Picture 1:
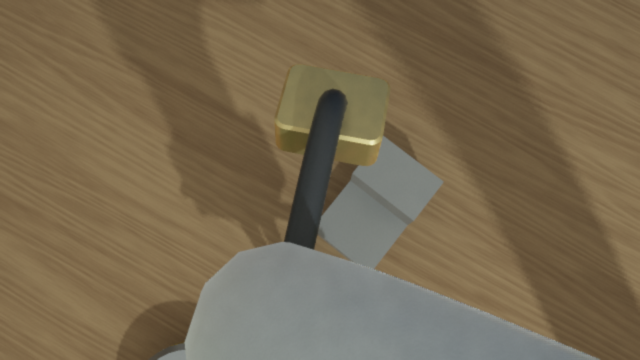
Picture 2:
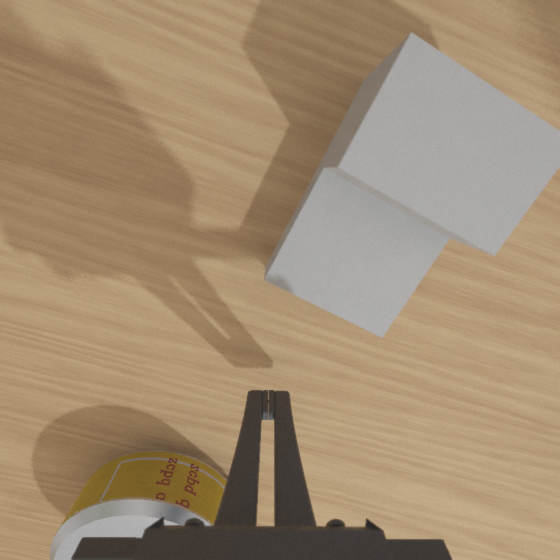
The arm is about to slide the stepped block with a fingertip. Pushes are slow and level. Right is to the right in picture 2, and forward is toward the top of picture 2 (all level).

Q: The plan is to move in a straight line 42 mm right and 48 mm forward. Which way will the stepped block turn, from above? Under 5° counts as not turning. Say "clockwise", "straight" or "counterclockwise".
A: counterclockwise

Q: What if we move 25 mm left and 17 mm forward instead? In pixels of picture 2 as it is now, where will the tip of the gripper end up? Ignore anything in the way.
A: (210, 361)

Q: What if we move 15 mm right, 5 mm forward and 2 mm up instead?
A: (301, 386)

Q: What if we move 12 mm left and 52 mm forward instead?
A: (238, 284)
